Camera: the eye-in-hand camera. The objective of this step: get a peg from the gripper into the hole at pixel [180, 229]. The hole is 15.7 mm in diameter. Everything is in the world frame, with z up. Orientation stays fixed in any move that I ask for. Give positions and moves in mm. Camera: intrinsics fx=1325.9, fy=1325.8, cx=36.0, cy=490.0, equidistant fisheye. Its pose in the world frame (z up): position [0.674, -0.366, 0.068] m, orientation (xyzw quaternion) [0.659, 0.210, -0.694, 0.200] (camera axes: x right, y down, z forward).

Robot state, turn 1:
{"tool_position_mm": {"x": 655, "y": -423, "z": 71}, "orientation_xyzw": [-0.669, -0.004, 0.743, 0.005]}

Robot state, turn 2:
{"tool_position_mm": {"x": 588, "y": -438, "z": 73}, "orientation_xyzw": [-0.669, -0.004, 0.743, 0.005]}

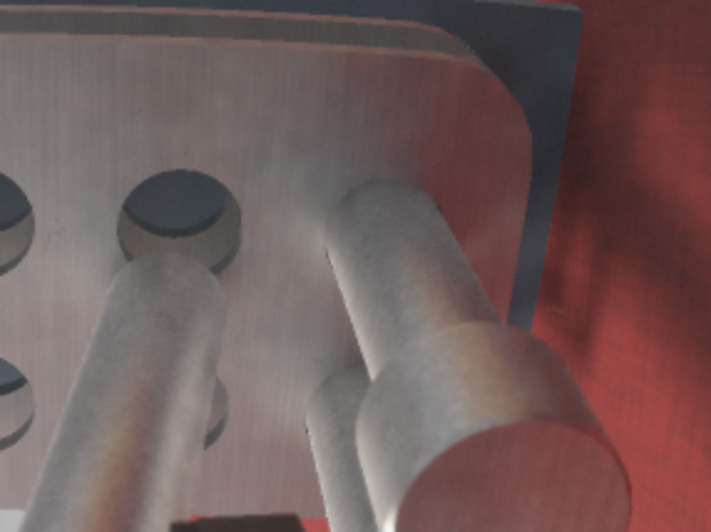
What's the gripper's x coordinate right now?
588
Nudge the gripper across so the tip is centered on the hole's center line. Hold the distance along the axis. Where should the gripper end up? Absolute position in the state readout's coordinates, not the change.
{"x": 588, "y": -429, "z": 72}
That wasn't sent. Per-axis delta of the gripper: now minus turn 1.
{"x": -67, "y": -15, "z": 2}
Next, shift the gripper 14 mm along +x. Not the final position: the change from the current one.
{"x": 14, "y": 0, "z": 0}
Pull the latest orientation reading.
[-0.669, -0.004, 0.743, 0.005]
